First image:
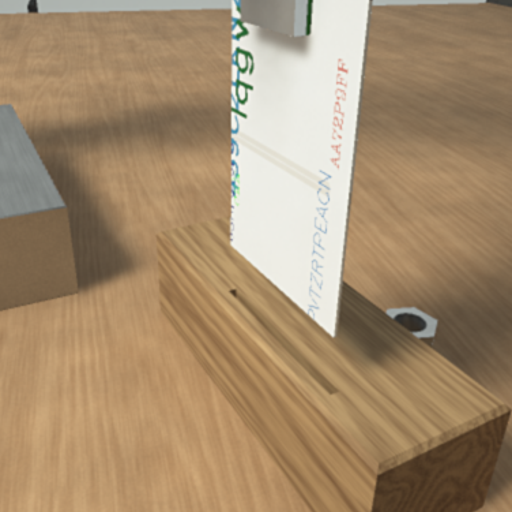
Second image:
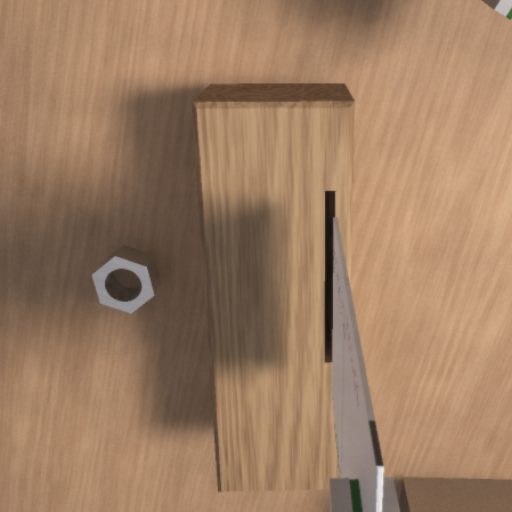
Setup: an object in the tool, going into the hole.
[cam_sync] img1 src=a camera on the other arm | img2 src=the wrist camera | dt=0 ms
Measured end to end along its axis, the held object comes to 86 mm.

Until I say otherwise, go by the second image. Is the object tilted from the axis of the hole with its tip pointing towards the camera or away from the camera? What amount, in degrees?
0°
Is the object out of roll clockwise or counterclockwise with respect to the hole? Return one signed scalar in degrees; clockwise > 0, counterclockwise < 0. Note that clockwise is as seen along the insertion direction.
0
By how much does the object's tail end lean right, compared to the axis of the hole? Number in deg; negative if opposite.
0
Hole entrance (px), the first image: (277, 335)
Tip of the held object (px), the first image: (277, 285)
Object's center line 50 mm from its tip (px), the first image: (285, 110)
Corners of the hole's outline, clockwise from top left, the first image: (228, 290), (236, 288), (339, 391), (330, 395)
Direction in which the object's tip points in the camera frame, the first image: [-0.01, 0.88, 0.47]
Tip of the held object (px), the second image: (334, 311)
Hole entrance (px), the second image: (329, 281)
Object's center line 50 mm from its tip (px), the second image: (350, 441)
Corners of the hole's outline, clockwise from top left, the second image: (325, 190), (335, 190), (333, 362), (324, 362)
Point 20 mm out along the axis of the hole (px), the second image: (333, 314)
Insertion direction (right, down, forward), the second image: [-0.02, -0.32, 0.95]
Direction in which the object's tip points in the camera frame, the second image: [-0.02, -0.32, 0.95]
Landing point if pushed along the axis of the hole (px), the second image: (331, 282)
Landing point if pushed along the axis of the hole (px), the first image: (275, 334)
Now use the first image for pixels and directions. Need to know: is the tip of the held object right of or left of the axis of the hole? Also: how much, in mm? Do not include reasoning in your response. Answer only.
Left, 0.7 mm
